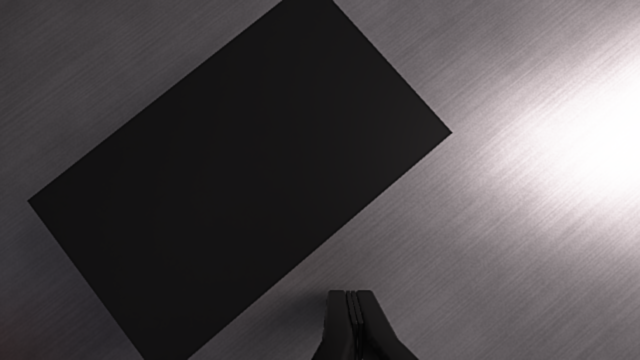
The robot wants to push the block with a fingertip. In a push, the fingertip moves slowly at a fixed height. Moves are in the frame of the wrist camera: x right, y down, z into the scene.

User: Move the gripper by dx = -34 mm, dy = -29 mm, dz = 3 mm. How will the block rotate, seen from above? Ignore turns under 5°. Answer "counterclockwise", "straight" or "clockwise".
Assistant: clockwise
